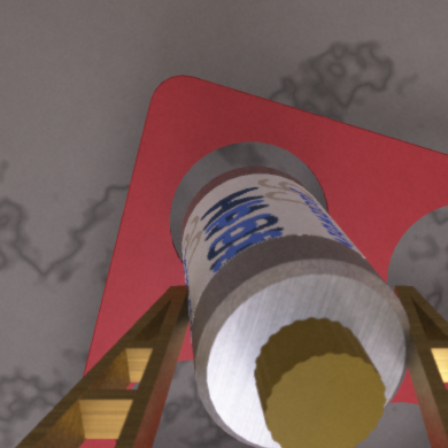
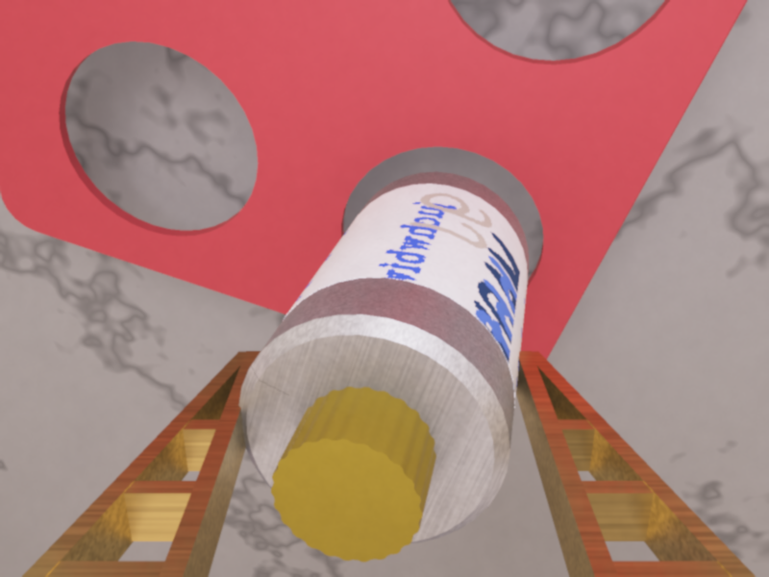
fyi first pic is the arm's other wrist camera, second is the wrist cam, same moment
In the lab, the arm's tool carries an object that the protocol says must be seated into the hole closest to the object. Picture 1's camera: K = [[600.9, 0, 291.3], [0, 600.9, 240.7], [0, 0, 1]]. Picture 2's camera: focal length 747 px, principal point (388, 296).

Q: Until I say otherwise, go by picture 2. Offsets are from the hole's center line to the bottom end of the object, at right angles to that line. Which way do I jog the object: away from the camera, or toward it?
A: away
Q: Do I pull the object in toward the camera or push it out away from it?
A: Push it out away from the camera, 1.4 mm.
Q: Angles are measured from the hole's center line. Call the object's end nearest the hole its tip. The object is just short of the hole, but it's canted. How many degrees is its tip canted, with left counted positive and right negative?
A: -4°
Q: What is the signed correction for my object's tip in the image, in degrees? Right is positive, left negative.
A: -4°
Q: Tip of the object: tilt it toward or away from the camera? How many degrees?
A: Toward, 8°
